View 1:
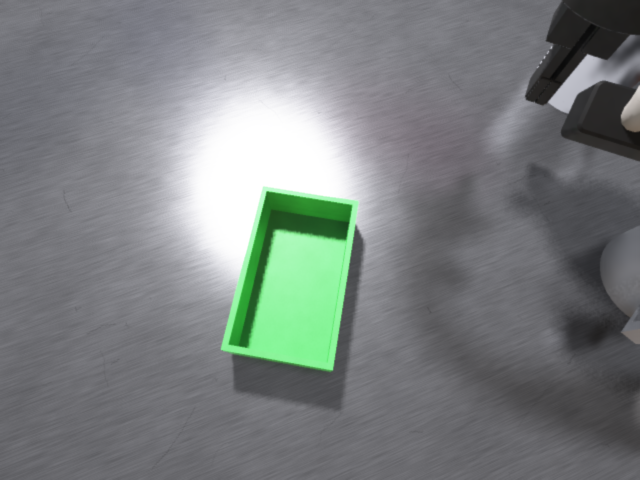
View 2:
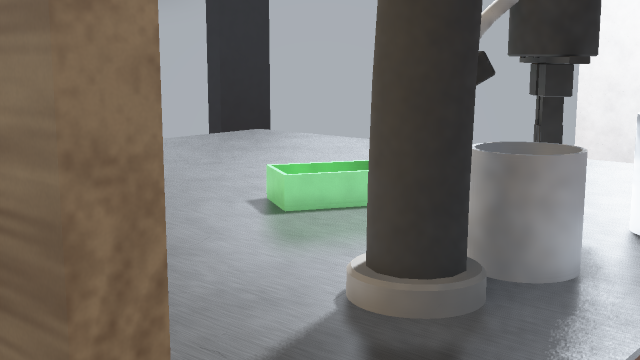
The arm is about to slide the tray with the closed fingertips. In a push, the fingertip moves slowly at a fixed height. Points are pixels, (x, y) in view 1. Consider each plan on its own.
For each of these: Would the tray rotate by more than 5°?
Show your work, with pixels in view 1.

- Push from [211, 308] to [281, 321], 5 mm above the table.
Center of mass: [296, 278]
Looking along the push, its line passes 32 mm right of the center of mass.
Pushing on the right turns it counterclockwise.
Answer: Yes

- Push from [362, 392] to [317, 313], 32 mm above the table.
Center of mass: [296, 278]
Looking along the push, its line passes 1 mm left of the center of mass.
The fingertip meets that side 50° from head-on, so it slides along it, and the force ends up left of the center of mass.
That turns it clockwise.
Answer: Yes

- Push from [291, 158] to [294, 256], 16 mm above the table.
Center of mass: [296, 278]
The line of the push goes through the center of mass.
That leaves almost no lever to turn it.
Answer: No

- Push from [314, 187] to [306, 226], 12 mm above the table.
Center of mass: [296, 278]
The line of the push goes through the center of mass.
That leaves almost no lever to turn it.
Answer: No

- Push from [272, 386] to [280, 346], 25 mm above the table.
Center of mass: [296, 278]
The line of the push goes through the center of mass.
That leaves almost no lever to turn it.
Answer: No
